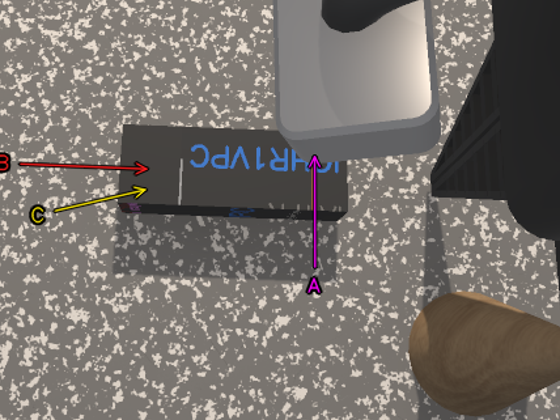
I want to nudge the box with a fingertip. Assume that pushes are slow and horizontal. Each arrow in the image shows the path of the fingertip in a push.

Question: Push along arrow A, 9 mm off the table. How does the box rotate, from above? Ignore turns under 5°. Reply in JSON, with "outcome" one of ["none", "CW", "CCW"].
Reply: {"outcome": "CCW"}
